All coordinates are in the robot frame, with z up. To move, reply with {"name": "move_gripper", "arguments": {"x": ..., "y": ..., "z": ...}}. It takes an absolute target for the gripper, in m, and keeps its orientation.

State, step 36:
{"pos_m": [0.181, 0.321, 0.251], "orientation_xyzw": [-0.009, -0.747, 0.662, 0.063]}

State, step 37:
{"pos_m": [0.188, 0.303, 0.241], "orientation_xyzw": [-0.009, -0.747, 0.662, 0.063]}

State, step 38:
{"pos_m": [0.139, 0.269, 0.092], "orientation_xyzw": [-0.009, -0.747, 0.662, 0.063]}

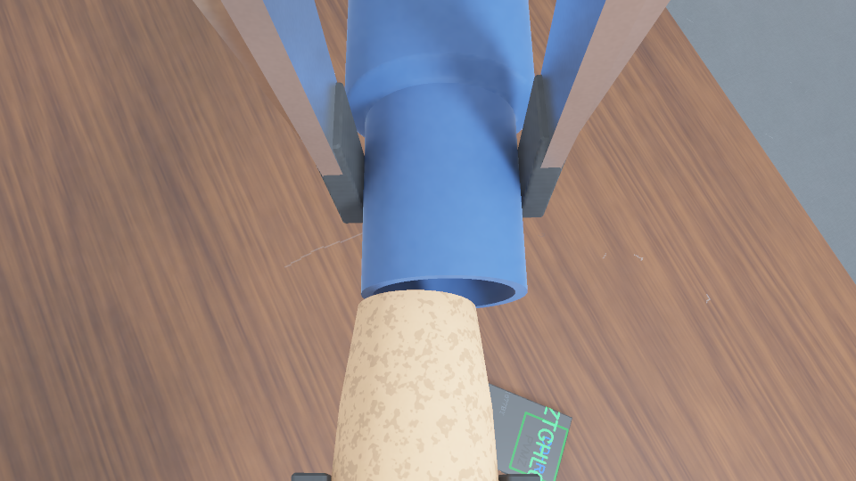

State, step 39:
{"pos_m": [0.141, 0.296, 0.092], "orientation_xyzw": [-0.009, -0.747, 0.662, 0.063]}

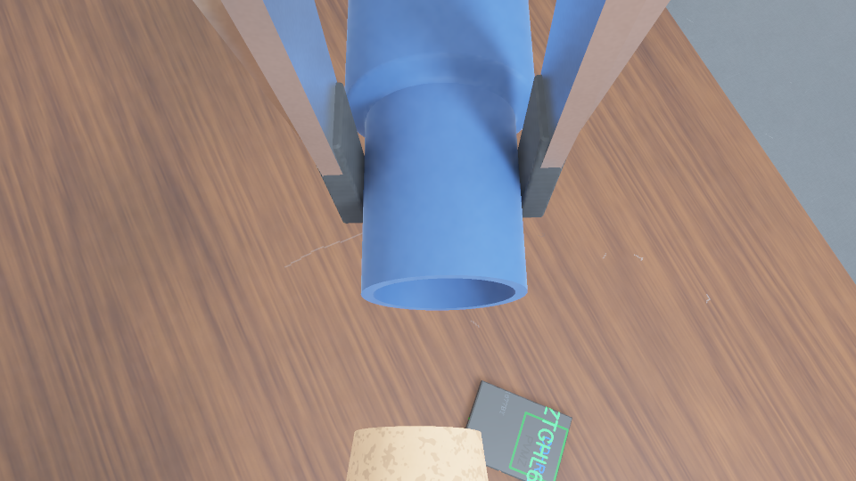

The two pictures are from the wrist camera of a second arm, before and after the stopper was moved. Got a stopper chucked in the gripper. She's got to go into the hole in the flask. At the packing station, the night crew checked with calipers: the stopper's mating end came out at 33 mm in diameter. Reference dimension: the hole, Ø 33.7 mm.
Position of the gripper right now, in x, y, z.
[0.141, 0.296, 0.092]
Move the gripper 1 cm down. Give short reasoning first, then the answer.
Now at [0.141, 0.296, 0.092]
Move by [0.000, 0.000, -0.010]
x: 0.141 + 0.000 = 0.141
y: 0.296 + 0.000 = 0.296
z: 0.092 - 0.010 = 0.082
Answer: {"name": "move_gripper", "arguments": {"x": 0.141, "y": 0.296, "z": 0.082}}
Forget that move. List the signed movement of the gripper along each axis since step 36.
[-0.040, -0.025, -0.159]
